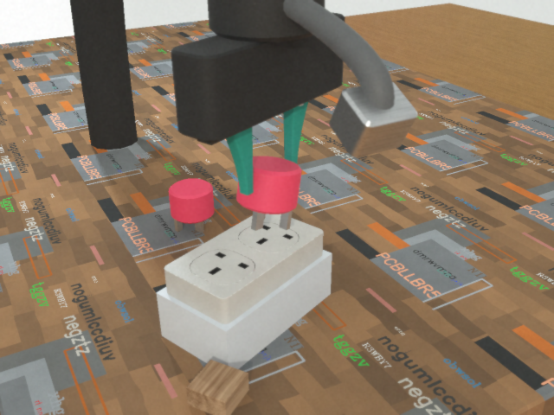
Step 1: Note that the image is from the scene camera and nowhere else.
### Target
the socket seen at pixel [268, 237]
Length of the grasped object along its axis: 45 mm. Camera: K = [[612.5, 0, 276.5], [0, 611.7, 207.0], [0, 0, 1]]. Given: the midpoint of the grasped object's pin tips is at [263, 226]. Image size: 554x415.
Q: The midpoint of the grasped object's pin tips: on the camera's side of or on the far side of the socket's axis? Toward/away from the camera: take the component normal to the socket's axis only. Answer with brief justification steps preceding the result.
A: Bottom at [263, 226], socket at [268, 237]
Gap along the axis ≈ 26.9 mm
Pushed straight in, it lands at [264, 259]
Its miss has a component of 22.2 px towards the camera
Scale that way ≈ 0.72 px/mm
Offset = 22.2 / 0.72 = 30.8 mm
=> camera's side
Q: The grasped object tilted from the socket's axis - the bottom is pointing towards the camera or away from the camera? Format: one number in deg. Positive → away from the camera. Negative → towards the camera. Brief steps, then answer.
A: If it were straight, the grasped object would be seen about 60° from end-on
It's seen about 69° from end-on
Its top leans 69 - 60 = 9° away from the camera, so its bottom points towards the camera
=> -9
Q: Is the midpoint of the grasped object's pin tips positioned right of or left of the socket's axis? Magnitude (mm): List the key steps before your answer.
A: Bottom at [263, 226], socket at [268, 237]
Gap along the axis ≈ 26.9 mm
Pushed straight in, it lands at [264, 259]
Its miss has a component of 4.7 px left
Scale that way ≈ 1.37 px/mm
Offset = 4.7 / 1.37 = 3.4 mm
=> 3.4 mm left
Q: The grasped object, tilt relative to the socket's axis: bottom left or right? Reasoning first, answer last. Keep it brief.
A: Bottom at [263, 226]
30 mm back along its center line: [268, 185]
If it were straight, that would be at [262, 187]
The difference has a component of 6.2 px right
At about 1.49 px/mm, that's 6.2 / 1.49 = 4.2 mm
Its top leans asin(4.2 / 30) = 8° that way, so its bottom points left
=> left
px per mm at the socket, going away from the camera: 0.7
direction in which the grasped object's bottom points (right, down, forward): [-0.12, 0.94, 0.33]
